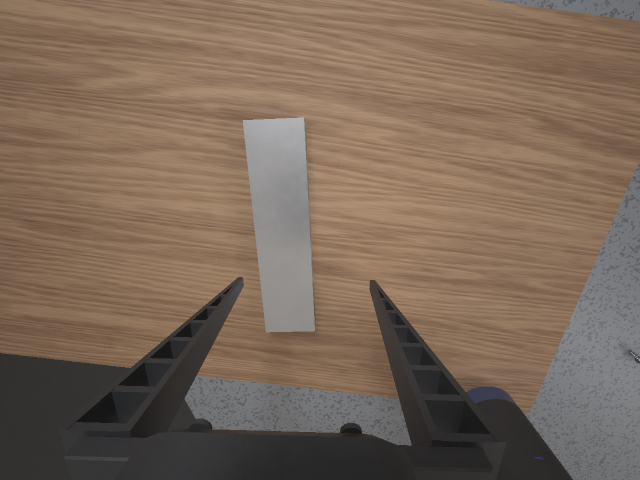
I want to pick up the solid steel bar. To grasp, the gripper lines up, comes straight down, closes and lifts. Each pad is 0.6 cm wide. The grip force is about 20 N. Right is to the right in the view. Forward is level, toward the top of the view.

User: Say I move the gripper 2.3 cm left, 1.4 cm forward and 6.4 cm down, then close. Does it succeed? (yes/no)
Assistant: yes

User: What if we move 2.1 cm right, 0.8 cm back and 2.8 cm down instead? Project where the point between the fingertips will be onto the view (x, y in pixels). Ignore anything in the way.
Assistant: [339, 276]

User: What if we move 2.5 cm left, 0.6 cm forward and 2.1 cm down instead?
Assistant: [270, 260]
